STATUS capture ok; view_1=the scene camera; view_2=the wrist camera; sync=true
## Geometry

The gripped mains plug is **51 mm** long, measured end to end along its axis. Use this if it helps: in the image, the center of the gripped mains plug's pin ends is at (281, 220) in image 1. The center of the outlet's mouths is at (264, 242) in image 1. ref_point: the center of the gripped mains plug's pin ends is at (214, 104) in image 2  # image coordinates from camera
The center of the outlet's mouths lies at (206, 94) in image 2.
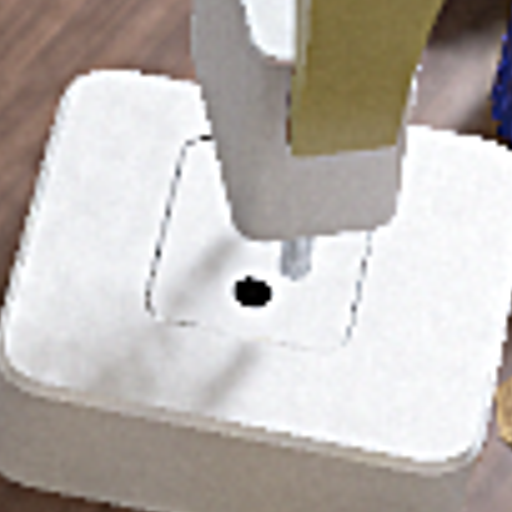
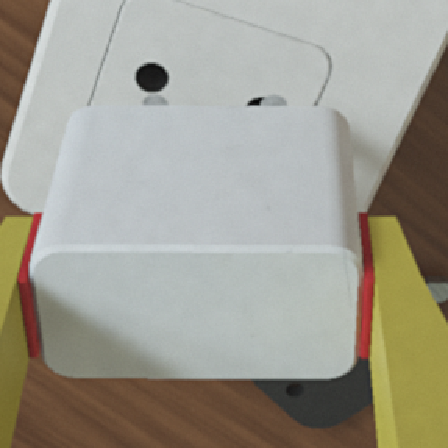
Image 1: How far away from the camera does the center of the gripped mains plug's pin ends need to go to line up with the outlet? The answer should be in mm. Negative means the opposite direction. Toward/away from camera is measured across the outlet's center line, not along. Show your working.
Image 1: tip at (281, 220), outlet at (264, 242)
Image 2: tip at (214, 104), outlet at (206, 94)
Let g be the gap along the axis, d the offset away from image 1's camera, and s the offset to the right in image 1
s ≈ 1.7 mm
In image 1 it looks 3.4 mm out along the axis: 0.67 g + 0.74 d = 3.4
In image 2 it looks 1.3 mm across the axis (right is positive): -0.96 d + 0.27 s = 1.3
Solving: g = 6.0 mm, d = -0.9 mm
Answer: 0.9

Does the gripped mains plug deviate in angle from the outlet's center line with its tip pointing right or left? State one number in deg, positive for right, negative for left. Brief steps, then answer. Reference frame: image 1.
Tip at (281, 220)
10 mm back along its center line: (287, 169)
If it were straight, that would be at (291, 170)
The difference has a component of 5.0 px left
At about 7.37 px/mm, that's 5.0 / 7.37 = 0.7 mm
Its tail end leans asin(0.7 / 10) = 4° that way, so its tip points right
Answer: 4

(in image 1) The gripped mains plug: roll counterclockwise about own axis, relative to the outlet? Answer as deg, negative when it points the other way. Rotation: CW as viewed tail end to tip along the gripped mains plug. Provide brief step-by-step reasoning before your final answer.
Across its tip, its midline runs from (266, 222) to (296, 218)
Matched to the outlet, that would run from (266, 218) to (296, 222)
So it's rolled about 20° counterclockwise
Answer: 20

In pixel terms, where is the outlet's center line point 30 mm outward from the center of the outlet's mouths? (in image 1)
(295, 91)

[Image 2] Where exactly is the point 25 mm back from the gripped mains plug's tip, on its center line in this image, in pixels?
(207, 195)

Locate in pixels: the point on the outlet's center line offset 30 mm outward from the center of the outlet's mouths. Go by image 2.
(203, 191)

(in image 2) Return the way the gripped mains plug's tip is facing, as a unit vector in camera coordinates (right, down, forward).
[0.01, -0.55, 0.83]

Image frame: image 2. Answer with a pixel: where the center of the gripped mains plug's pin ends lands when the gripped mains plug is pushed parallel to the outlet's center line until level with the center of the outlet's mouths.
(215, 87)

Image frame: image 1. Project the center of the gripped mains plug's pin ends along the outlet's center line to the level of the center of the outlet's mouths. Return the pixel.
(275, 249)

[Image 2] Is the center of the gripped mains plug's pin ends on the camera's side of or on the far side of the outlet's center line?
Camera's side

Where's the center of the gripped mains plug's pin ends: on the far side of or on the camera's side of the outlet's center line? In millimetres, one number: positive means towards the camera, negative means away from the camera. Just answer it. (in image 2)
1.4
